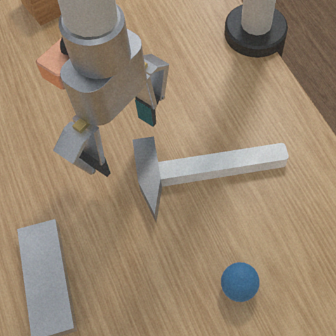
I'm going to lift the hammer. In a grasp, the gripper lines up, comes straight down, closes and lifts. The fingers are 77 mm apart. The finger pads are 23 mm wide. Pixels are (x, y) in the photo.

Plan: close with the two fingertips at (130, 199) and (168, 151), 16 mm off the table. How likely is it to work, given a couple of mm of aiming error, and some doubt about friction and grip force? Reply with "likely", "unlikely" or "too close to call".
too close to call
